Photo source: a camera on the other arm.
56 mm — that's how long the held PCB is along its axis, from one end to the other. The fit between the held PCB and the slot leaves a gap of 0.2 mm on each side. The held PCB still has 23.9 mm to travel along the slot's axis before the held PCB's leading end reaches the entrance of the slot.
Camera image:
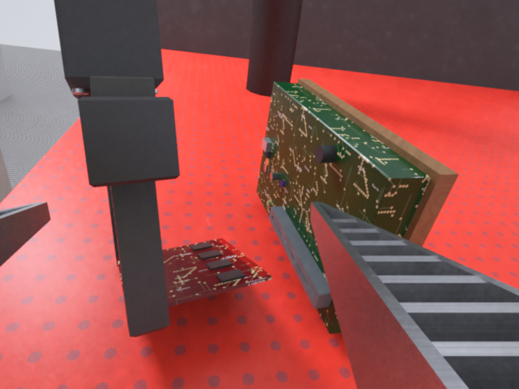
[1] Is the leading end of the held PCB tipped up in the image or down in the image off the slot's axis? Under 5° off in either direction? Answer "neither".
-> Up
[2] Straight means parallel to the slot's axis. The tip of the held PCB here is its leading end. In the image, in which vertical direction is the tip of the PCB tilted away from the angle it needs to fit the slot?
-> Up
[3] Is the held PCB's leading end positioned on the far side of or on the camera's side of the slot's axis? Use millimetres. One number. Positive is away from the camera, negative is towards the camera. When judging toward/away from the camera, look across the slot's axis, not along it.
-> 1.3
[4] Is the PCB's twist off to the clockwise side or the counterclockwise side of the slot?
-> counterclockwise
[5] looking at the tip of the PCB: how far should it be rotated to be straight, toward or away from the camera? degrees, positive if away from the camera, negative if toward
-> -6°
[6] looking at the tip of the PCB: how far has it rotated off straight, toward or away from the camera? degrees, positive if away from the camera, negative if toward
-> +6°
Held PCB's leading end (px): x=243, y=255
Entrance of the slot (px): x=289, y=250
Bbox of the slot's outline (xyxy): [271, 215, 313, 296]
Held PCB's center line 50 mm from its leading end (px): x=136, y=279
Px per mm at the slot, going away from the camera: 0.8
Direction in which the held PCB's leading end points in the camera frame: [0.90, -0.12, 0.42]
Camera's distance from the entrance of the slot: 17.1 cm
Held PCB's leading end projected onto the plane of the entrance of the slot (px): x=288, y=251
